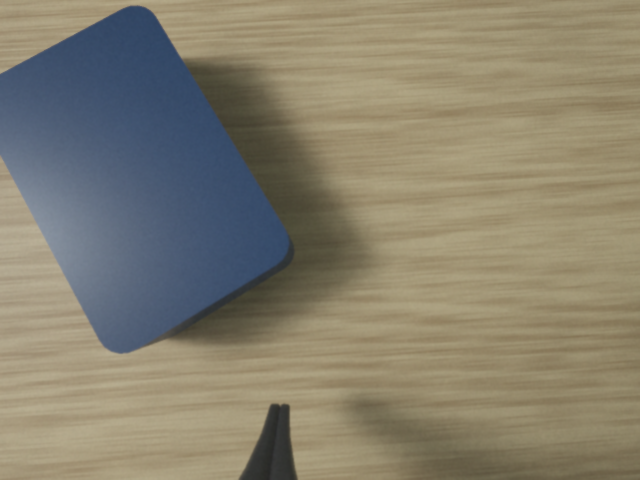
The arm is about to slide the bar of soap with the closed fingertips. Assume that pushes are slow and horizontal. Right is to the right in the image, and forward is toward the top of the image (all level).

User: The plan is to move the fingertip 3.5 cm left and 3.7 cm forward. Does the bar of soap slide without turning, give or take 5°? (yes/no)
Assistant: no

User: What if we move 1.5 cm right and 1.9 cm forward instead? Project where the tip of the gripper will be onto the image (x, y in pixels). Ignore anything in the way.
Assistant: (335, 342)
